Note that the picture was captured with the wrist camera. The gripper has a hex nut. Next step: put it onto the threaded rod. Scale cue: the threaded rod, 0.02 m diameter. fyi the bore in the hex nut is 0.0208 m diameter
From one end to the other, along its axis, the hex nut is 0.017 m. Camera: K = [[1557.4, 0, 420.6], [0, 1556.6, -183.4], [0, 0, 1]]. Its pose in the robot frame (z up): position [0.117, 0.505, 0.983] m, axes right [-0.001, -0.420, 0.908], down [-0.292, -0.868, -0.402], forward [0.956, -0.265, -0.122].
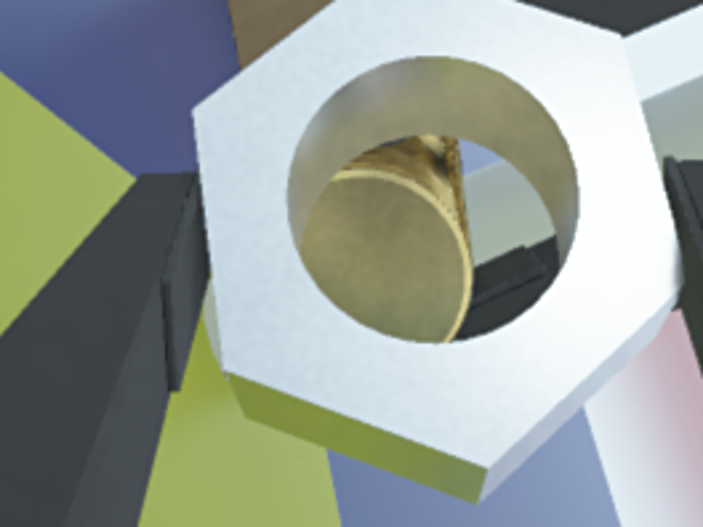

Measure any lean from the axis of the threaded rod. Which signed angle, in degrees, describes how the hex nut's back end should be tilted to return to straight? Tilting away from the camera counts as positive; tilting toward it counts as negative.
+32.5°

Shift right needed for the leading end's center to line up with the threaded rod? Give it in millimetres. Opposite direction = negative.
-5.6

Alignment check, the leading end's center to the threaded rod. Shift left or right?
Left

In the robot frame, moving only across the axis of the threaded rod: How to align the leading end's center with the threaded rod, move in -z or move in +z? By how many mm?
-z, 7.4 mm

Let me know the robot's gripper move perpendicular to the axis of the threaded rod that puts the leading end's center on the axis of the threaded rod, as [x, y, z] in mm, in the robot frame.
[-1.5, -2.2, -7.4]

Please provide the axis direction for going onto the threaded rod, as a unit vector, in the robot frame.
[0.96, -0.25, -0.12]

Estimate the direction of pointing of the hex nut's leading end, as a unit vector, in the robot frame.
[0.66, -0.67, -0.32]

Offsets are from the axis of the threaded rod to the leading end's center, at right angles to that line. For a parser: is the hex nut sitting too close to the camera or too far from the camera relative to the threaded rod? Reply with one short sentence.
It is too close to the camera.
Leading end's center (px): (429, 259)
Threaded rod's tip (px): (361, 279)
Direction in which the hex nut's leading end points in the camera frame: [-0.01, 0.52, 0.85]
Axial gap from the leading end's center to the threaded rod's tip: 11.9 mm
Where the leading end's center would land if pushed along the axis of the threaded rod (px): (428, 218)
